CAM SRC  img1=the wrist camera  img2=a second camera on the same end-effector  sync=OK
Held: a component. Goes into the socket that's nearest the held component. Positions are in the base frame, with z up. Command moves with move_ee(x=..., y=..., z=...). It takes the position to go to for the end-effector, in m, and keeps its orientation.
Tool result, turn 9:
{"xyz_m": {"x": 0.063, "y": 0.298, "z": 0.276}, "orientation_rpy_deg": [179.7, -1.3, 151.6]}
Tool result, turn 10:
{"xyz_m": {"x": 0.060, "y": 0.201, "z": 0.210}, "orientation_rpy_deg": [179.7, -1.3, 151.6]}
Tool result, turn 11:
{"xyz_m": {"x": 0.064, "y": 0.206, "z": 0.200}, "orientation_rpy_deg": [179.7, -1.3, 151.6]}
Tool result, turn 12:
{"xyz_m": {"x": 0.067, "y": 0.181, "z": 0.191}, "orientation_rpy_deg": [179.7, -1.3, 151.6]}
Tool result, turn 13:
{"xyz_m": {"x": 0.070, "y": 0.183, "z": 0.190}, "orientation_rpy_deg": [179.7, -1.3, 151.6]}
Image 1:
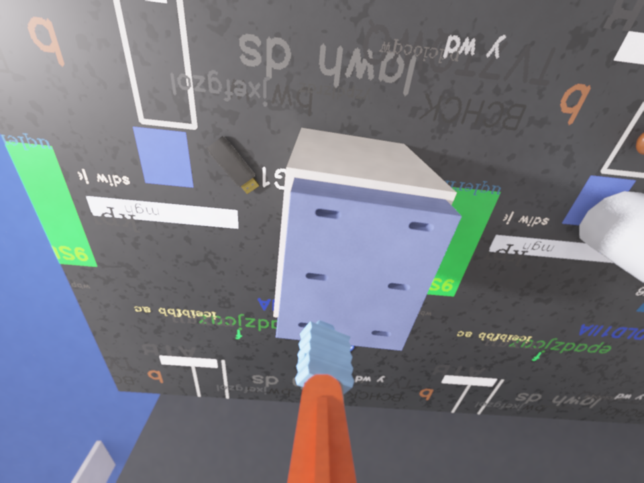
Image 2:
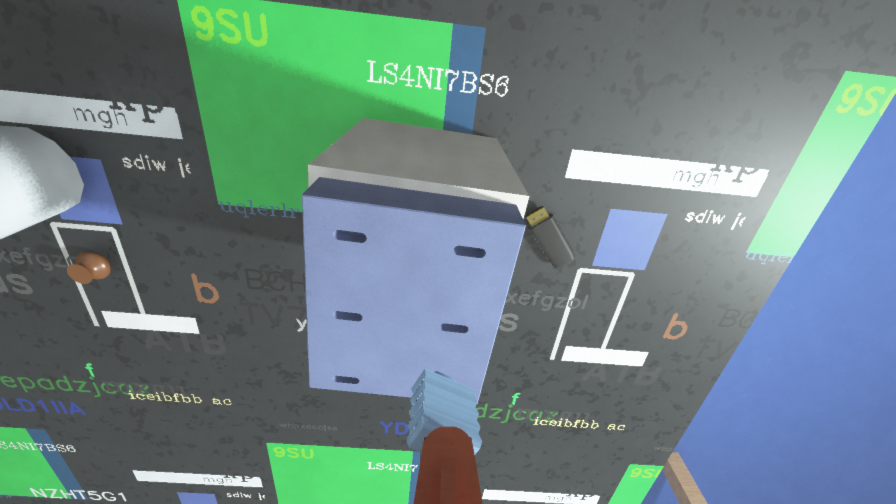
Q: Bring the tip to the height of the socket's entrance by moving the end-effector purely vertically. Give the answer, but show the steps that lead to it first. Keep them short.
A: Now at {"x": 0.070, "y": 0.183, "z": 0.190}
Move by {"x": 0.000, "y": 0.000, "z": -0.029}
x: 0.070 + 0.000 = 0.070
y: 0.183 + 0.000 = 0.183
z: 0.190 - 0.029 = 0.161
So: move_ee(x=0.070, y=0.183, z=0.161)
